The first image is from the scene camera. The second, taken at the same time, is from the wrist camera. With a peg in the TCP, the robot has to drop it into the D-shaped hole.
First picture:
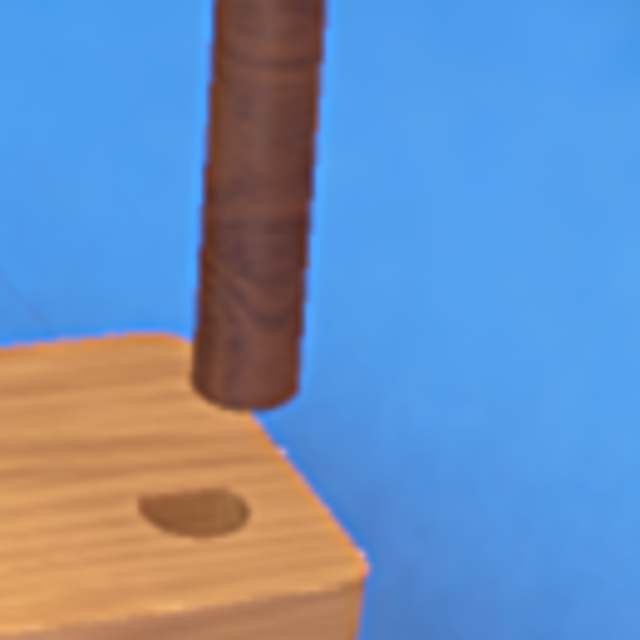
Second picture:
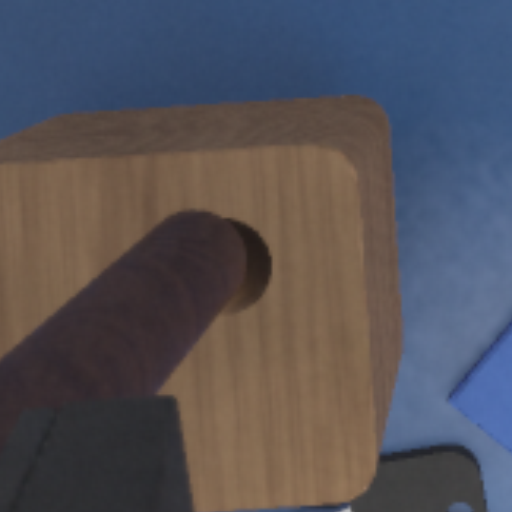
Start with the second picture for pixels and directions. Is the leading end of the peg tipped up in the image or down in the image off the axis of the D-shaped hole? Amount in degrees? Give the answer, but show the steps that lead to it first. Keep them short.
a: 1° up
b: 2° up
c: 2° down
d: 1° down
Leading end at (196, 258)
30 mm back along its center line: (103, 356)
If it were straight, that would be at (118, 345)
The difference has a component of 10.8 px down in the image
At about 12.03 px/mm, that's 10.8 / 12.03 = 0.9 mm
Its tail end leans asin(0.9 / 30) = 2° that way, so its leading end points up in the image
So: b

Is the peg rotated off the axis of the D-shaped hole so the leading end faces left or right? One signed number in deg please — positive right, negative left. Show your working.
Leading end at (196, 258)
30 mm back along its center line: (103, 356)
If it were straight, that would be at (118, 345)
The difference has a component of 15.4 px left
At about 12.27 px/mm, that's 15.4 / 12.27 = 1.3 mm
Its tail end leans asin(1.3 / 30) = 2° that way, so its leading end points right
So: 2

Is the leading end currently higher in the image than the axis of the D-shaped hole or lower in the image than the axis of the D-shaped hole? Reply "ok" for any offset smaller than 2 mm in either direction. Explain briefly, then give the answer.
Leading end at (196, 258), D-shaped hole at (222, 266)
Gap along the axis ≈ 12.9 mm
Pushed straight in, it lands at (221, 231)
Its miss has a component of 35.1 px up in the image
Scale that way ≈ 8.78 px/mm
Offset = 35.1 / 8.78 = 4.0 mm
So: higher
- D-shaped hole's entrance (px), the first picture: (193, 508)
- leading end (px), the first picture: (244, 390)
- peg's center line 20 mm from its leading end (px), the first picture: (257, 203)
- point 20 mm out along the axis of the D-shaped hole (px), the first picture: (213, 329)
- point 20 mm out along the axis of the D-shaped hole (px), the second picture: (183, 315)
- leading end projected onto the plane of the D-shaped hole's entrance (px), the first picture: (231, 504)
